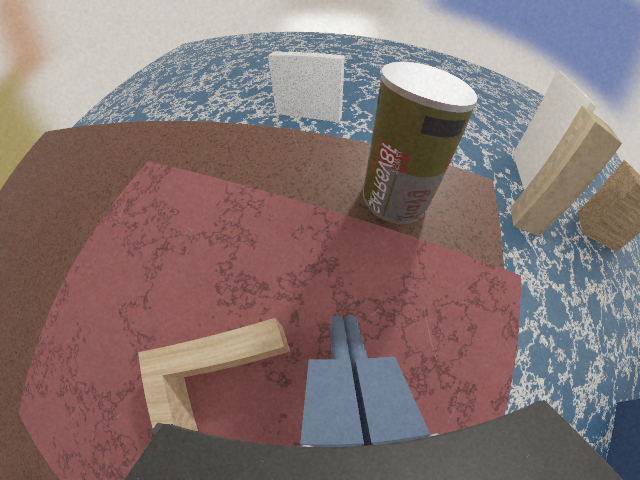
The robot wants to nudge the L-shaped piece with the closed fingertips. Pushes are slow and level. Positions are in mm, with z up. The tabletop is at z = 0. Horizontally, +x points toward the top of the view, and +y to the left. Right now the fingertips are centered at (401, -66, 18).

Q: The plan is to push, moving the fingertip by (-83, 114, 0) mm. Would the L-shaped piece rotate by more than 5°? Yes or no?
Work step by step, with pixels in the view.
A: The push goes from (343, 328) to (174, 430).
In the view, it goes mostly left.
The center of mass is at (198, 370).
The push's line passes below the center of mass.
Pushing left, below the center of mass, turns it clockwise.
Answer: Yes
